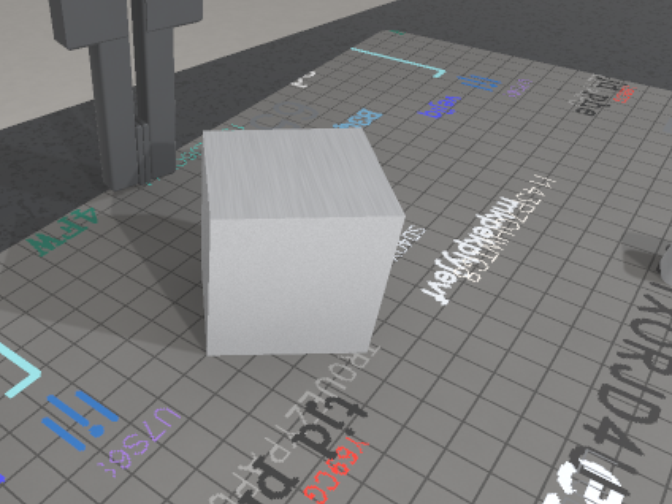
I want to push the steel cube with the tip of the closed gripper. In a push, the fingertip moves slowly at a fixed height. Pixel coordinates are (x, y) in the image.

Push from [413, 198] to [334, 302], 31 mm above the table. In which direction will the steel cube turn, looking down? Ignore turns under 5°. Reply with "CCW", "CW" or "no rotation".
CW
